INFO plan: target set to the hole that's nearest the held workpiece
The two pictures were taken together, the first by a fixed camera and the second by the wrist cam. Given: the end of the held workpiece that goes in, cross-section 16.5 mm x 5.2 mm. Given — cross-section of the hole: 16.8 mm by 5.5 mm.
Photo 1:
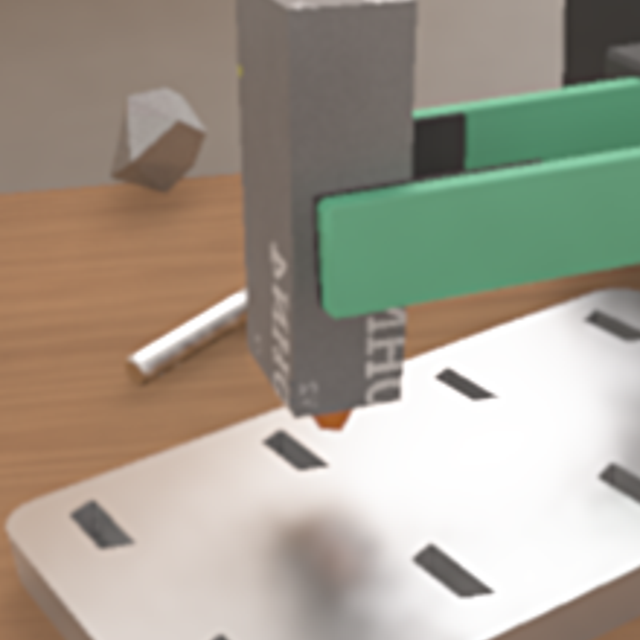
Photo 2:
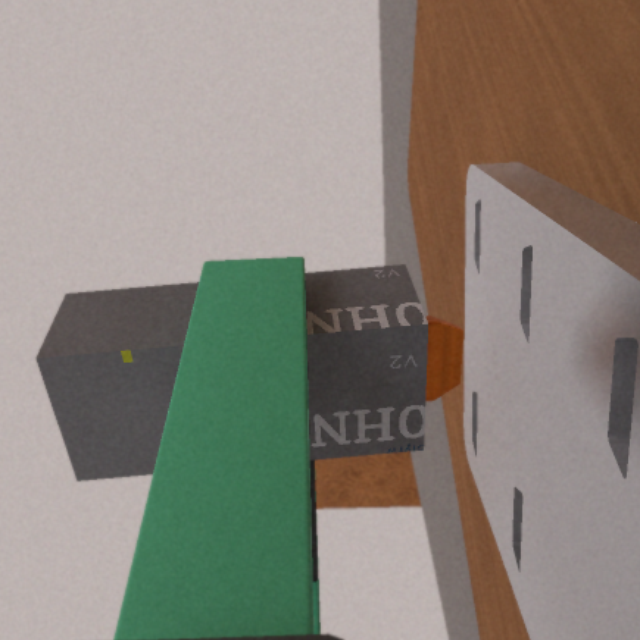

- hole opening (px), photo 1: [292, 451]
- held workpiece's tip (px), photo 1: [322, 417]
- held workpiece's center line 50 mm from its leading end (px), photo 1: [322, 101]
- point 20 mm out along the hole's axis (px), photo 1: [281, 346]
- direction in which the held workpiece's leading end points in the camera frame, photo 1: [0.00, 0.82, 0.57]
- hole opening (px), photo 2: [525, 290]
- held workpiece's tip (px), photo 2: [459, 352]
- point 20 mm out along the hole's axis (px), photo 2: [403, 295]
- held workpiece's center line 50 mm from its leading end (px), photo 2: [162, 378]
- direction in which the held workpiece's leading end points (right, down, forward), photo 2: [1.00, -0.09, 0.01]
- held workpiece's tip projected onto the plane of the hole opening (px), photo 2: [525, 349]
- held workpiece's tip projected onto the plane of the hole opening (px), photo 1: [327, 474]

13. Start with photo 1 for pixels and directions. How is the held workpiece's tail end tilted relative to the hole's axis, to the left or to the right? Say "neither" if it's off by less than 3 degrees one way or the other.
right

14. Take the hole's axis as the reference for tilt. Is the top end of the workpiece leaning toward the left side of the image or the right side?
Right side

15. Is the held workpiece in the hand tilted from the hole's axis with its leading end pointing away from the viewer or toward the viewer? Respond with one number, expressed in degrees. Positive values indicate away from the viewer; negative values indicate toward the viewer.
-1

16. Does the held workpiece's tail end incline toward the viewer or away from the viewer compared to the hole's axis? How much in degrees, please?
away, 1 degree

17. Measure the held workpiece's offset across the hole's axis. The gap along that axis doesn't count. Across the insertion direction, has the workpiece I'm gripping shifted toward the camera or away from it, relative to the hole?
It has shifted toward the camera.

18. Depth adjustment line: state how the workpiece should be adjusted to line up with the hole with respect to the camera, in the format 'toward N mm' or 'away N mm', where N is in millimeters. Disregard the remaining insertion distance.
away 9 mm

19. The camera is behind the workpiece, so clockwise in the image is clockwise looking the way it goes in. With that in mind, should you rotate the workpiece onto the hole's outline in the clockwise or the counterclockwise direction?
Rotate it in the counterclockwise direction.

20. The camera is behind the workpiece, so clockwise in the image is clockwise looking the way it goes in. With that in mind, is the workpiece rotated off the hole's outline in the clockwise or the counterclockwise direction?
It's rotated off in the clockwise direction.
